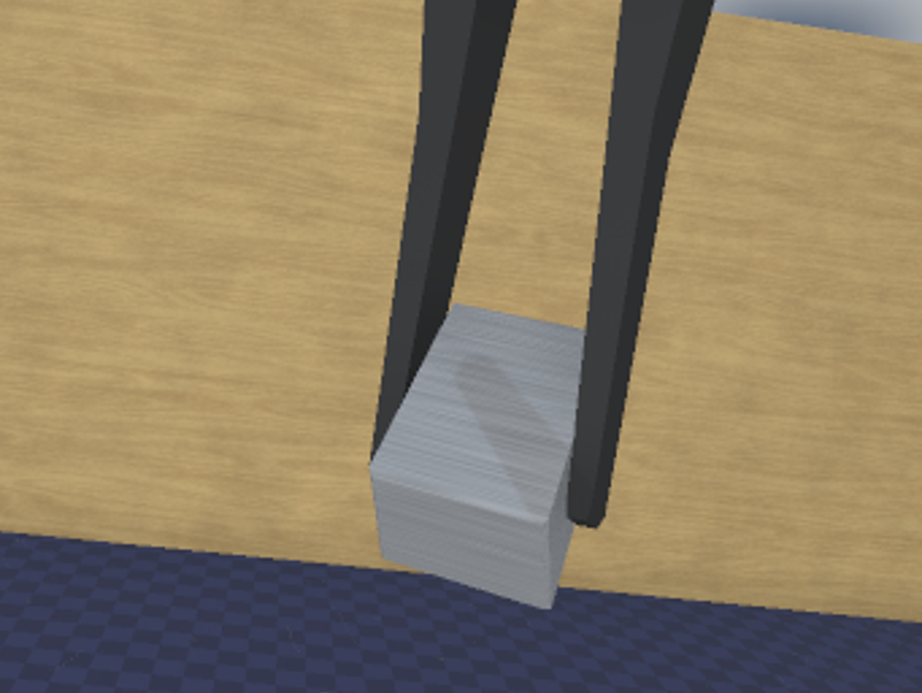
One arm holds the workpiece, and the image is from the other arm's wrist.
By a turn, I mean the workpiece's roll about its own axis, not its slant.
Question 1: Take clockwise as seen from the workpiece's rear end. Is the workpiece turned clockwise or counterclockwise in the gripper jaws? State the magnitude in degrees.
7.9° counterclockwise

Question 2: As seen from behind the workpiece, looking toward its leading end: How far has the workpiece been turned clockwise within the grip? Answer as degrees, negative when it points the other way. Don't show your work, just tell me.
-7.9
